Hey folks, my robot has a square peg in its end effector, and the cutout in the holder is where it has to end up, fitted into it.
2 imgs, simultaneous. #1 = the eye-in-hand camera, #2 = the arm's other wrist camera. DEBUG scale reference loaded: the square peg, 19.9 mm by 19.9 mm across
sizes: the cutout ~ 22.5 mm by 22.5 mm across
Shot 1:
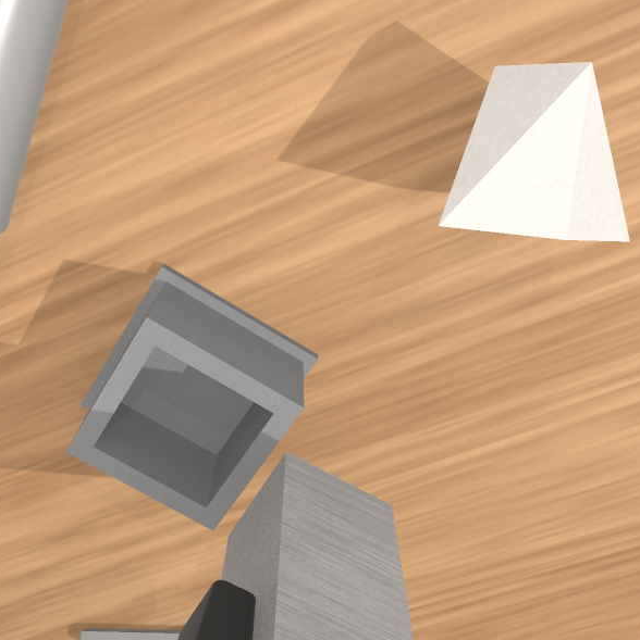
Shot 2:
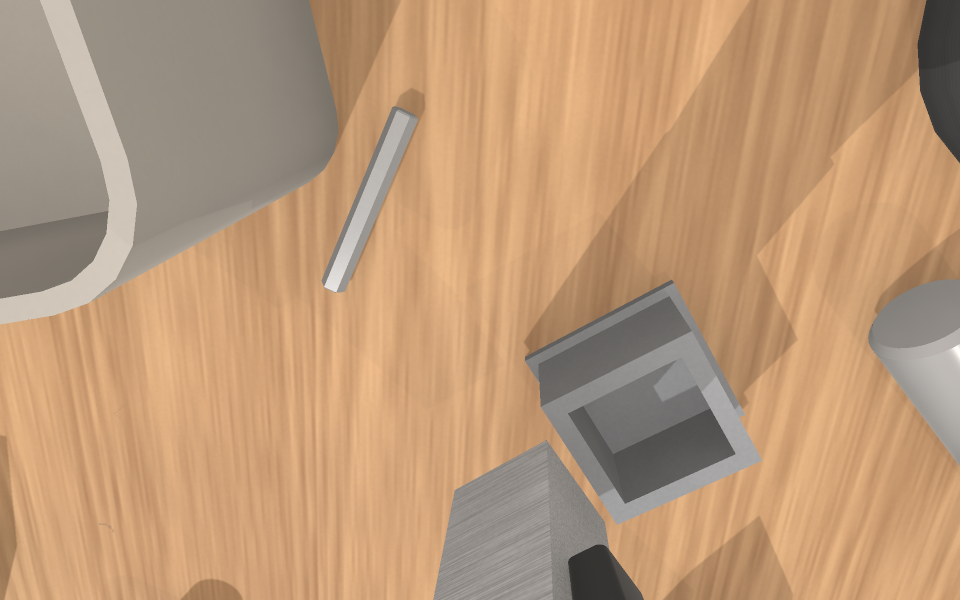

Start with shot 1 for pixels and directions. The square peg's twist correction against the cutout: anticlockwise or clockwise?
The twist correction is clockwise.
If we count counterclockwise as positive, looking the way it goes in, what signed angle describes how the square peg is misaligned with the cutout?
3°
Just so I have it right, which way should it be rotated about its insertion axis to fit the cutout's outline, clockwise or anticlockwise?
Clockwise
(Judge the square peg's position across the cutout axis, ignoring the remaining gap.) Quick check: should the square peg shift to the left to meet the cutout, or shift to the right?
It should shift to the left.
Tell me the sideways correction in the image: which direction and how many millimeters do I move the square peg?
Left, 23 mm
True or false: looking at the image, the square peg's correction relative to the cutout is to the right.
False
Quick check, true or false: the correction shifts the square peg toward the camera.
True
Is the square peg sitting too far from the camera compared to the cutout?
Yes
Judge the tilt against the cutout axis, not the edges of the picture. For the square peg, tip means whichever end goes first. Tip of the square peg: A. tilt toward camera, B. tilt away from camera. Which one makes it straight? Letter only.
B
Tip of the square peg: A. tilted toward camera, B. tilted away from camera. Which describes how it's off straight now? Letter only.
A
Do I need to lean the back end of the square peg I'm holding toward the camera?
Yes.
